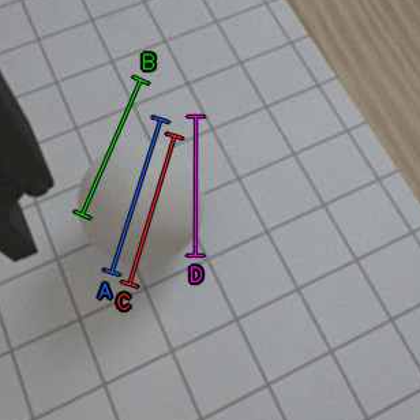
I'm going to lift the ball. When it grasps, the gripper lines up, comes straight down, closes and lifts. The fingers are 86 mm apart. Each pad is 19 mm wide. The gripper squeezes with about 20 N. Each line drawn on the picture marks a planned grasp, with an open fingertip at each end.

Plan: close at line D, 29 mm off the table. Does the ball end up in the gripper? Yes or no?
No
